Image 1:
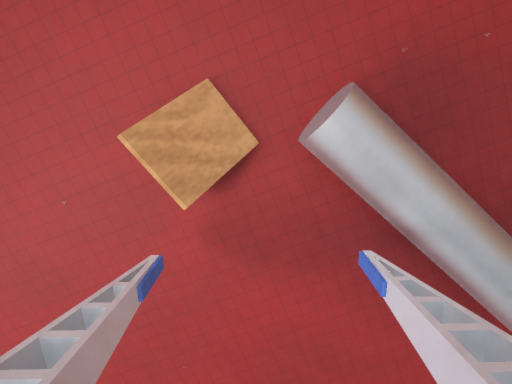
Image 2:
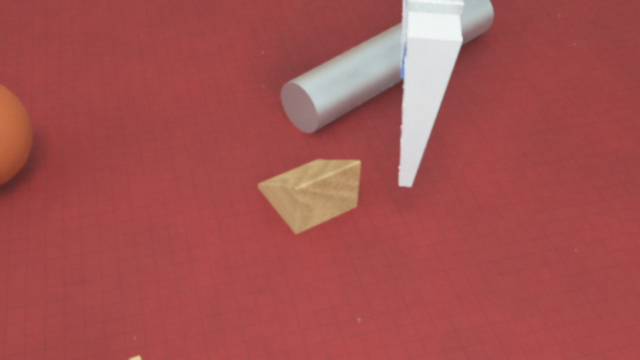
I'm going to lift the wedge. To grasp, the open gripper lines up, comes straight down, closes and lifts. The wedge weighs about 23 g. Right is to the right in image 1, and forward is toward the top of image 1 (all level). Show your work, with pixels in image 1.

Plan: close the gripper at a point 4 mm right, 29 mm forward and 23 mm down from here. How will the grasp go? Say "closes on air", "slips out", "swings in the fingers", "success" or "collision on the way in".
Open fingertips: [181, 189] and [356, 185]
Their height above the table: 14 mm
Way in: a finger hits the solid steel rod at [384, 188].
Answer: collision on the way in
